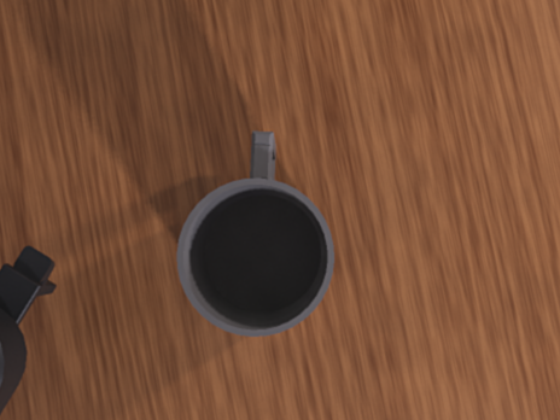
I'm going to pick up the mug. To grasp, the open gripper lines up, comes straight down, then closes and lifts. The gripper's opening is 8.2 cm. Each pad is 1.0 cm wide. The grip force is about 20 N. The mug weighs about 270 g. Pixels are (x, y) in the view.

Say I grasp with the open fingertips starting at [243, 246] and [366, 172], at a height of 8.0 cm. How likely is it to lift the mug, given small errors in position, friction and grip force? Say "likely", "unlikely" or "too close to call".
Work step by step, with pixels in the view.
Way in: clear.
The fingers overlap it by 2.4 cm from their tips.
Width at the pads: 0.4 cm
Once gripped, the pads press on it head-on.
Weight: about 270 g
Center of mass: [260, 244], 3.7 cm horizontally from the middle of where it's gripped
The pads can hold that.
Answer: likely
